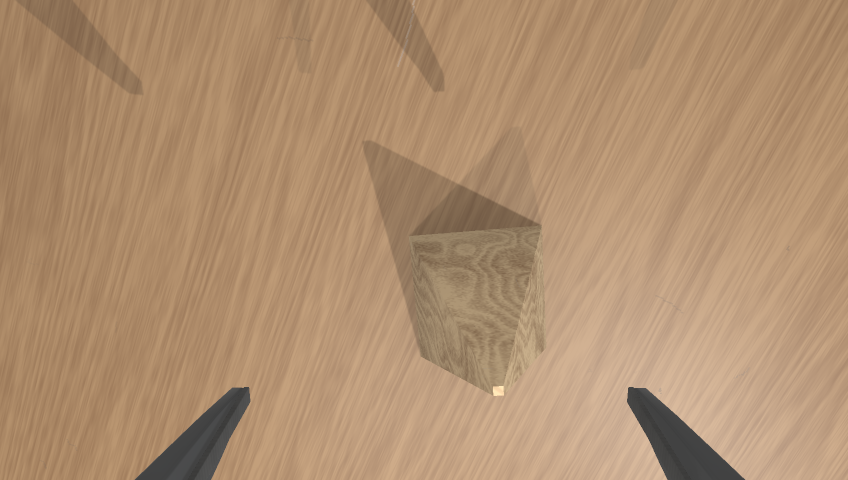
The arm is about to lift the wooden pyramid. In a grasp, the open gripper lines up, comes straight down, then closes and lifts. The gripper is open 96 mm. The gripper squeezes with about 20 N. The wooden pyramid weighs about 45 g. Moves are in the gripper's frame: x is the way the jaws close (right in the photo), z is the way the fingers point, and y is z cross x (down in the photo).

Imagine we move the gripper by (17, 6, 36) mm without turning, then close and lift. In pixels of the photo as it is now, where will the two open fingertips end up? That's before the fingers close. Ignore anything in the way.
(340, 350) and (645, 350)

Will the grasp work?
Yes.
